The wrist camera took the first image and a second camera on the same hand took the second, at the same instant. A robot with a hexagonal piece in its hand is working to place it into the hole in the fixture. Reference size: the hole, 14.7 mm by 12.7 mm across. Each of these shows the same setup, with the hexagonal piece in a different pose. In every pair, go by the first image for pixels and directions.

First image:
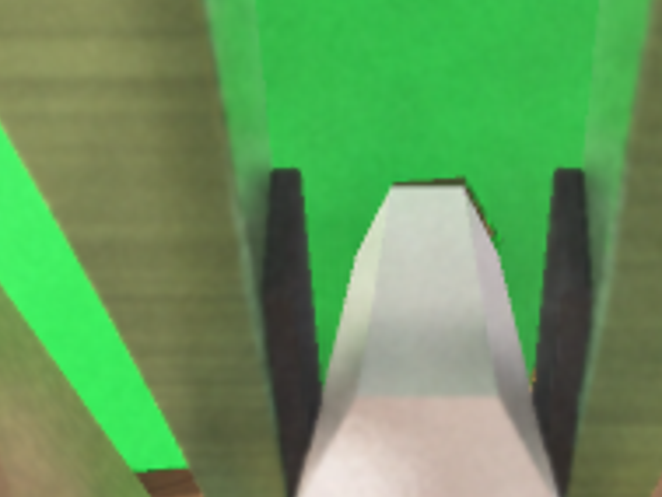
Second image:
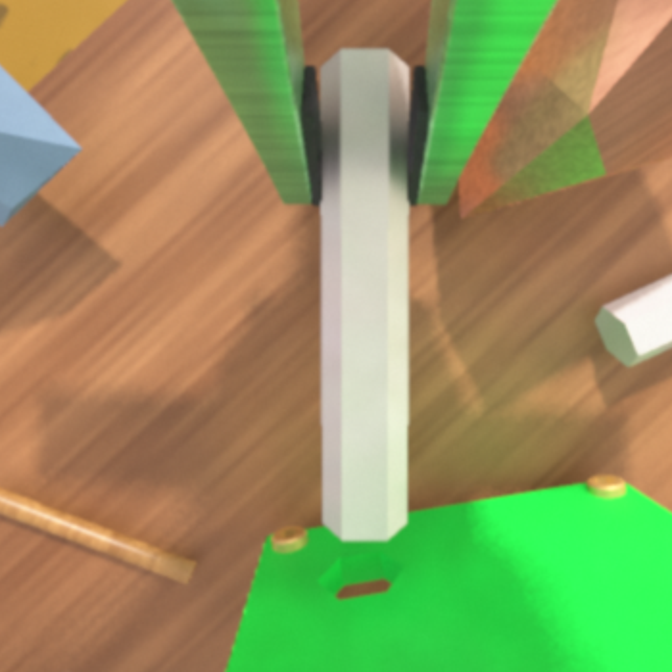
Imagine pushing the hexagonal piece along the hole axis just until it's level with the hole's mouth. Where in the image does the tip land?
(414, 240)

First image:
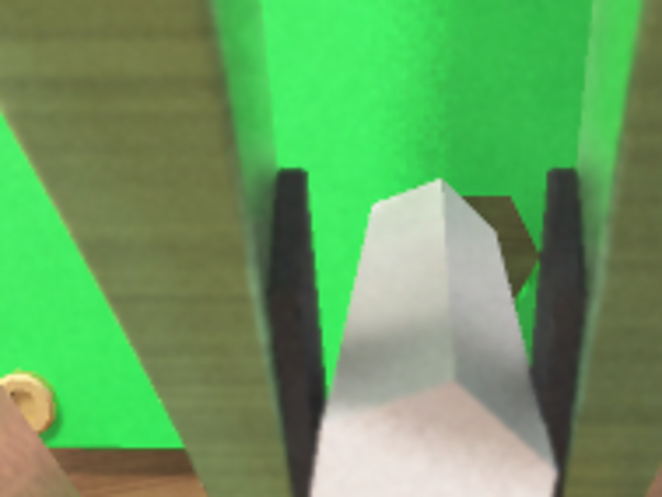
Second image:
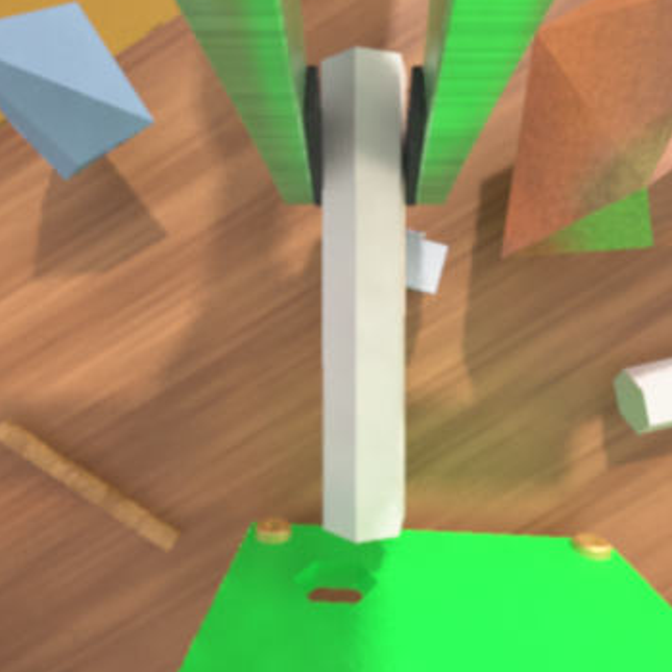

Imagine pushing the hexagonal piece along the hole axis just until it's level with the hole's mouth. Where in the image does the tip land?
(432, 235)

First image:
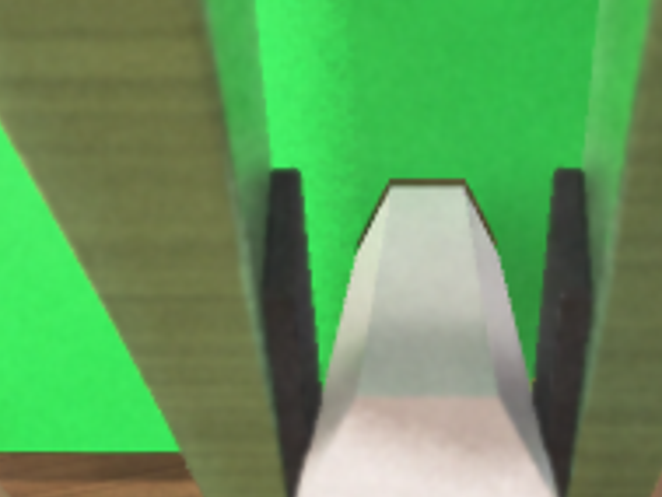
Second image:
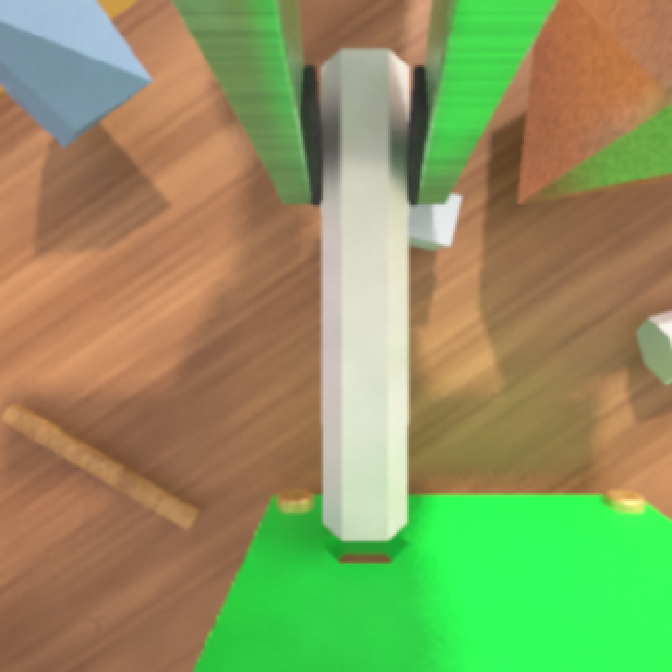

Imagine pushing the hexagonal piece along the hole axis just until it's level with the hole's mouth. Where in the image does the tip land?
(427, 249)

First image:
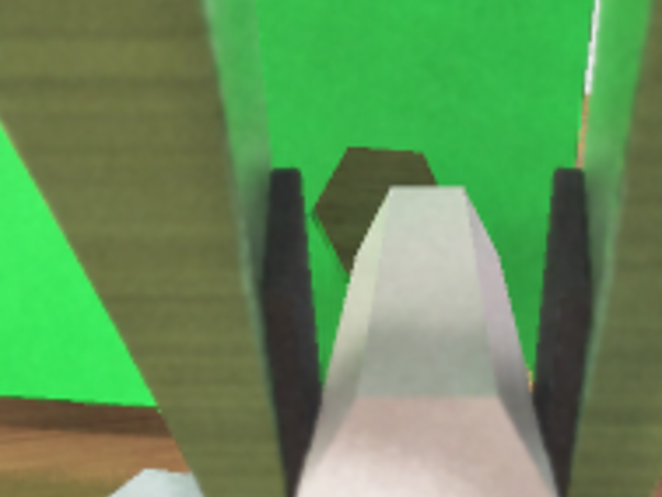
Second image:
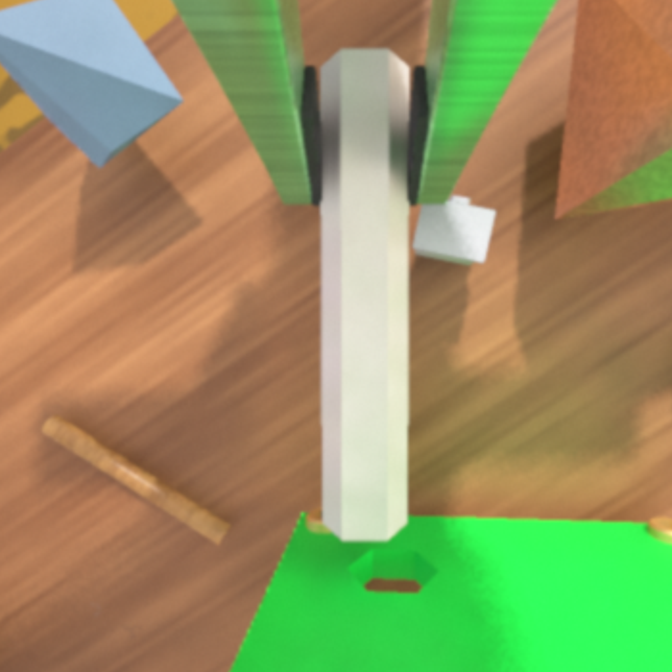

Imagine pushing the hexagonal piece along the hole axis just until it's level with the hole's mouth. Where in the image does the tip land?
(427, 243)
